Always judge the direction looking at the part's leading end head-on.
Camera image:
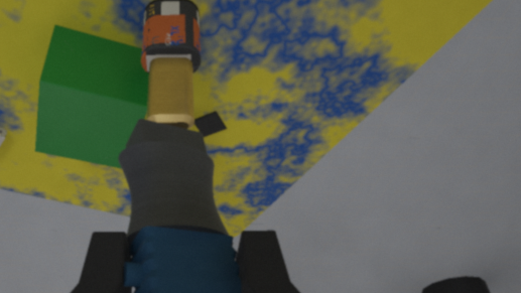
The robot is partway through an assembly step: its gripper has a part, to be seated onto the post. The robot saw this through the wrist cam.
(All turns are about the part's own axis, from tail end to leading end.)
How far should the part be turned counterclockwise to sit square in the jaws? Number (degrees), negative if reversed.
-26
